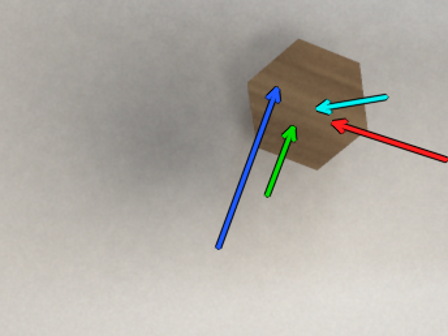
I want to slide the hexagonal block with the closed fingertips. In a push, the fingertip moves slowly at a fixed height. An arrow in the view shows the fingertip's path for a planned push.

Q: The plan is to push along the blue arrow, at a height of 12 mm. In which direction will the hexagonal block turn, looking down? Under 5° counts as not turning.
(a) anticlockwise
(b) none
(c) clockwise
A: c
